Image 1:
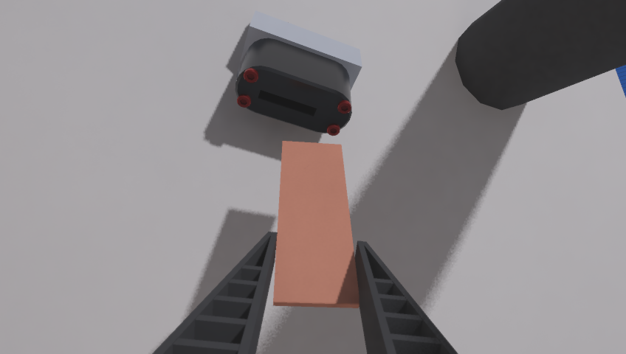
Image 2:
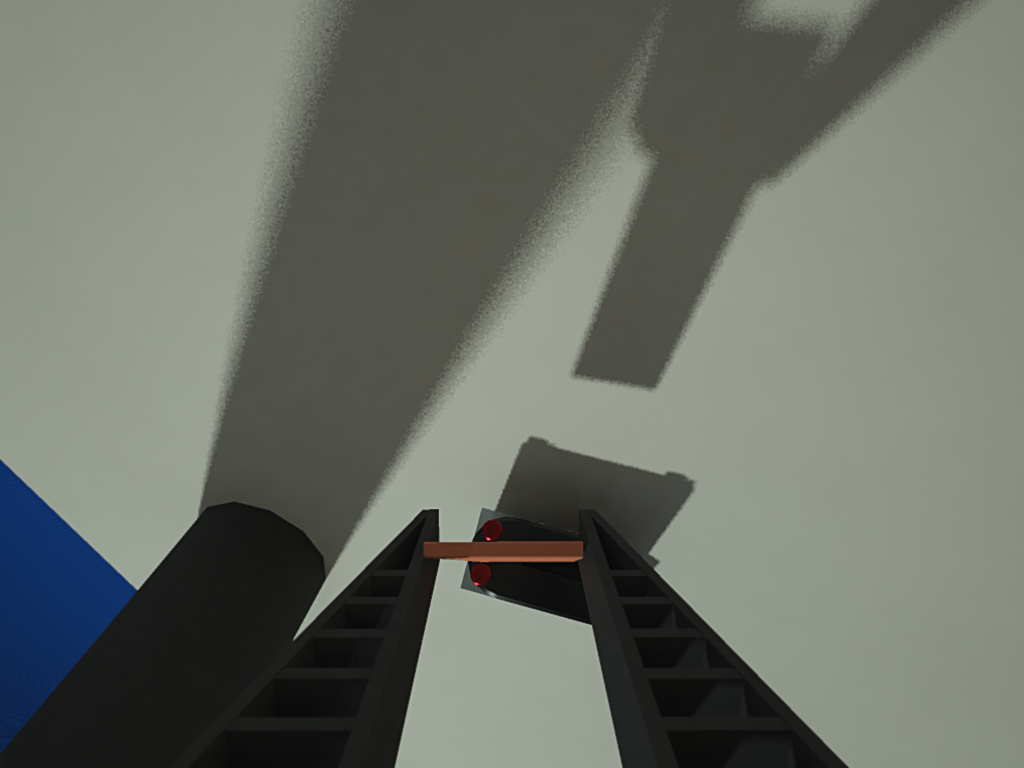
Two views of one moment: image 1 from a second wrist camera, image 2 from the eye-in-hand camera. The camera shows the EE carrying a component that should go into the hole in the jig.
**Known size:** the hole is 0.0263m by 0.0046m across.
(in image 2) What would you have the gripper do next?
Swing the component's tail end 3° to the right, pivoting on its tip. Roll it 15° clockwise, as seen from its tail end. Shift the component 12.0 mm to the right and 3.4 mm toward the bottom of the picture. Then slide it straight in.
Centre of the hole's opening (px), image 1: [287, 103]
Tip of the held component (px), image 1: [311, 144]
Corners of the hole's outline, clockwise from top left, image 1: [260, 89], [316, 108], [313, 116], [257, 98]
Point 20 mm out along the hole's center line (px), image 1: [283, 129]
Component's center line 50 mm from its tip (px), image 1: [314, 242]
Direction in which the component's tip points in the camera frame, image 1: [-0.02, -0.68, 0.73]
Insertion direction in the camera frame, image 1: [0.03, -0.67, 0.74]
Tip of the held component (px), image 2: [526, 557]
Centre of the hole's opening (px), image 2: [567, 569]
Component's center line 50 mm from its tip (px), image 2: [512, 552]
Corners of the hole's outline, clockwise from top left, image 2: [525, 549], [612, 573], [609, 588], [521, 565]
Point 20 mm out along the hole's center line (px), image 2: [572, 570]
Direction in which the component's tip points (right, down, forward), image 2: [0.07, 0.28, 0.96]
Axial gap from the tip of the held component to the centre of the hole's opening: 23.9 mm
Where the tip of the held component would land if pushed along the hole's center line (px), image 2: [526, 557]
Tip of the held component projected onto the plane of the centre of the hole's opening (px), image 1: [313, 112]
